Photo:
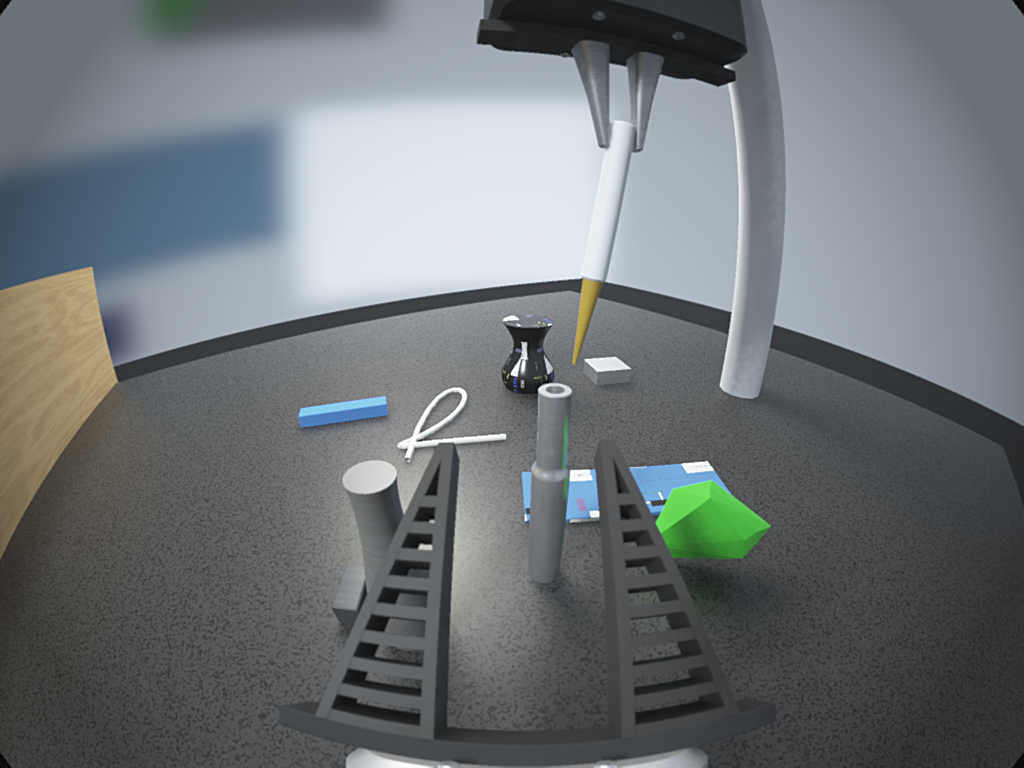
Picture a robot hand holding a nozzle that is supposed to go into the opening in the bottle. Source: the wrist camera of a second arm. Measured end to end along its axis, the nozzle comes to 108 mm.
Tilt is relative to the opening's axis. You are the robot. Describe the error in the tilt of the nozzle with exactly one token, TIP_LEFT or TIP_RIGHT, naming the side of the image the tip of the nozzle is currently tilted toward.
TIP_LEFT
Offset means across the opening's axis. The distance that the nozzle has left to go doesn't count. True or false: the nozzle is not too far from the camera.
False
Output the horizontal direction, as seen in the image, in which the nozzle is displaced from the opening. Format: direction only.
right
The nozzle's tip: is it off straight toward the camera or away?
Toward, by 3°.
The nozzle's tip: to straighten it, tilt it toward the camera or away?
Away, by 3°.
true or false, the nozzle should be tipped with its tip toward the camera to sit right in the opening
false
